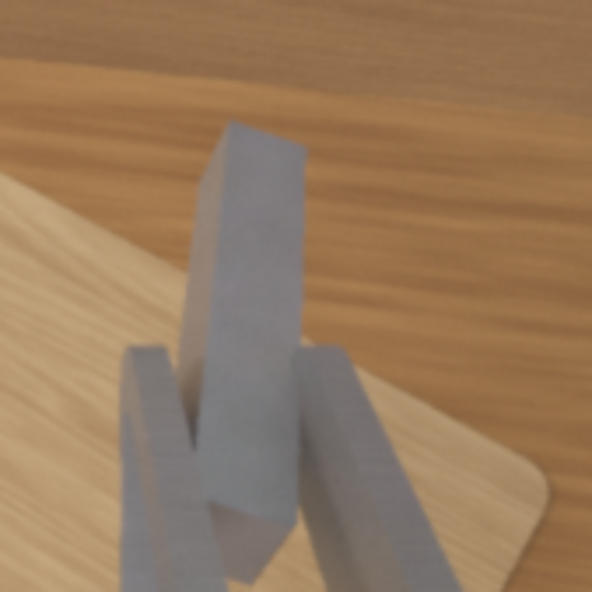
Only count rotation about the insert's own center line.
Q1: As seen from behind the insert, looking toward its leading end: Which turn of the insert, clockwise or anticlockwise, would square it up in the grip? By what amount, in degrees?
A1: Anticlockwise, 15 degrees

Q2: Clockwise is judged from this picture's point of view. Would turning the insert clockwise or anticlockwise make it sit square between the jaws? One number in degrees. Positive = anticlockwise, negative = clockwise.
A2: 15
